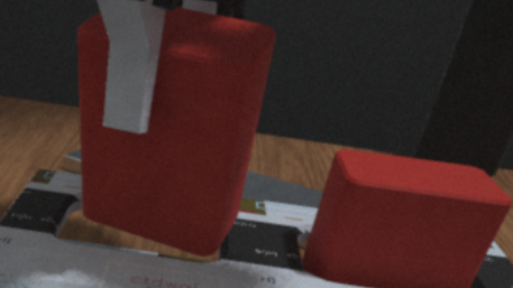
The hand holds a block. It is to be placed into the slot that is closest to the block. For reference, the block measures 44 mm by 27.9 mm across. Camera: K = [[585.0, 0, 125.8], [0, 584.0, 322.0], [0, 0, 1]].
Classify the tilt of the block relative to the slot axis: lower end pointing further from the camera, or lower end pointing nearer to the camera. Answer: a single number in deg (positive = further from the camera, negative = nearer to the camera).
11.4
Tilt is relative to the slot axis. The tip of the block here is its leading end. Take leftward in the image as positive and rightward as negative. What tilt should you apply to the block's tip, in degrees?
2.3°
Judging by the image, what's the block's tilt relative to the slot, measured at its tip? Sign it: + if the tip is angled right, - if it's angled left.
2.3°
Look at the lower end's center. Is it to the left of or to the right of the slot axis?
right
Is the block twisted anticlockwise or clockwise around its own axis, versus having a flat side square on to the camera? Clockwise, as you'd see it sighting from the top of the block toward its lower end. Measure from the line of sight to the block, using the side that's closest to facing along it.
clockwise
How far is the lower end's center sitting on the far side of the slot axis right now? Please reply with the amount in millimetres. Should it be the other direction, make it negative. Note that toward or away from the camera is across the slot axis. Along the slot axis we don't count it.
0.0
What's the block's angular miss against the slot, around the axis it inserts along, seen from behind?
17.2 degrees clockwise
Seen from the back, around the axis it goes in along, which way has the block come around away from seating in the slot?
Clockwise
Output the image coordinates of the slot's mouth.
(141, 224)
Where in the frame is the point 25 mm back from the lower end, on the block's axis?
(167, 141)
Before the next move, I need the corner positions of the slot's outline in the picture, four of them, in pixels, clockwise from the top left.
(74, 191), (222, 213), (221, 262), (49, 237)
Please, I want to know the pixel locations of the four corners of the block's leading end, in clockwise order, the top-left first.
(118, 175), (238, 211), (209, 259), (80, 217)
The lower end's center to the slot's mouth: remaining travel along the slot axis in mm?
4.1 mm
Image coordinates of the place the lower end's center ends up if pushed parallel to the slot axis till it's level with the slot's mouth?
(158, 226)
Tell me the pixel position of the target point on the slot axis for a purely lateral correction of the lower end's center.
(143, 212)
